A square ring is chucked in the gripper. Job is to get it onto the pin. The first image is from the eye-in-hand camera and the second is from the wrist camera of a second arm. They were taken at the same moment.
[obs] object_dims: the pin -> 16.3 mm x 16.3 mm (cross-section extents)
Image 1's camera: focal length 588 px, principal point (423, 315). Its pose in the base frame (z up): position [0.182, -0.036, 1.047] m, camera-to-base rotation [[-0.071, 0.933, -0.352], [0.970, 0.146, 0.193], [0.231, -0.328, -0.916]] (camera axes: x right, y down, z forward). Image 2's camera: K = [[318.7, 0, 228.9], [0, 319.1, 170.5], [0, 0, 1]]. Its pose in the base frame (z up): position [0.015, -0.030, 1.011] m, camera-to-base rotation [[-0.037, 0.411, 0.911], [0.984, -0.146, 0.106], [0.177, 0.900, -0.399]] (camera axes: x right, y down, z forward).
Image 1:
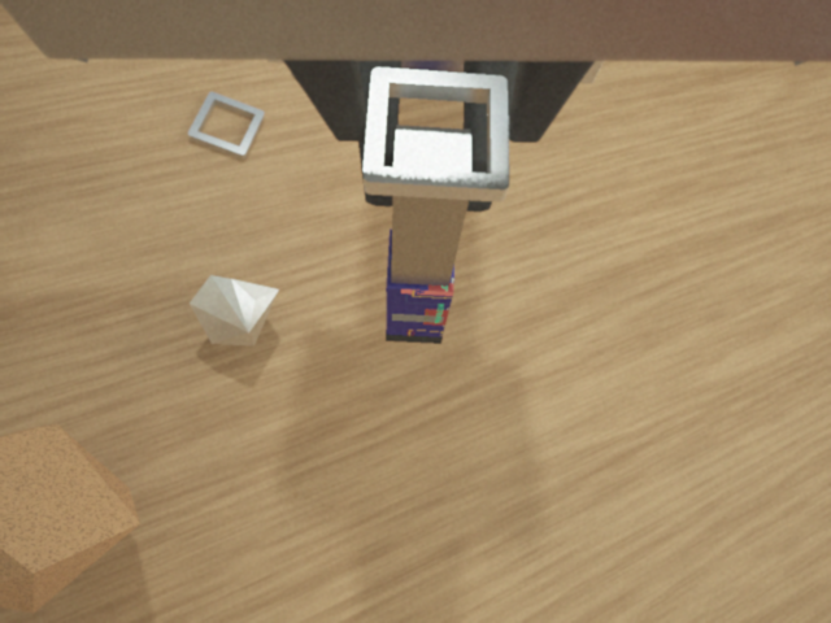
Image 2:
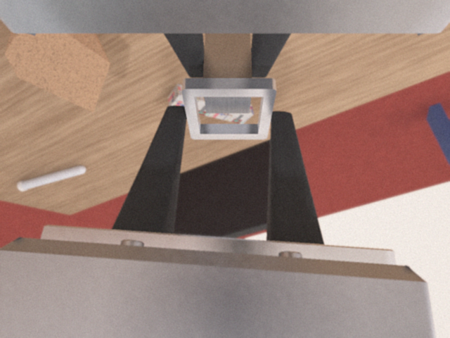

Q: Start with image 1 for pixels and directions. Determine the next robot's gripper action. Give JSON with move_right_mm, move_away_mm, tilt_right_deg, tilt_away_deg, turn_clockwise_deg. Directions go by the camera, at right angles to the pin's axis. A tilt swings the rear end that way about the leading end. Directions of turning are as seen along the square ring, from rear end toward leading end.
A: {"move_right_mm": -0.4, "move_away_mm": -1.5, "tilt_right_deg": 0, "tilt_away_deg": 0, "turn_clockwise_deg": 0}
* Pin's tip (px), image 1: (432, 157)
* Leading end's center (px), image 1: (436, 140)
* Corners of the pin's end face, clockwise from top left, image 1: (396, 124), (470, 129), (470, 192), (392, 187)
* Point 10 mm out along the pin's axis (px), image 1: (436, 126)
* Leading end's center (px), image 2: (229, 106)
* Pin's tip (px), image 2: (227, 99)
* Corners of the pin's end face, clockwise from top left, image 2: (202, 83), (252, 83), (249, 113), (206, 113)
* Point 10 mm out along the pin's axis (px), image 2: (227, 123)
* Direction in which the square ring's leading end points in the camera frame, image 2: [0.00, -0.90, 0.43]
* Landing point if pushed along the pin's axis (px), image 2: (229, 97)
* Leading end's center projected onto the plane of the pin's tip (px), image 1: (435, 152)
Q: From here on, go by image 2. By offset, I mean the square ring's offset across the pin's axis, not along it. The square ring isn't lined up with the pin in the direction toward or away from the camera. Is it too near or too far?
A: Too near
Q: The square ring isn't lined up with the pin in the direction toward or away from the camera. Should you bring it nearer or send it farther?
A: Farther
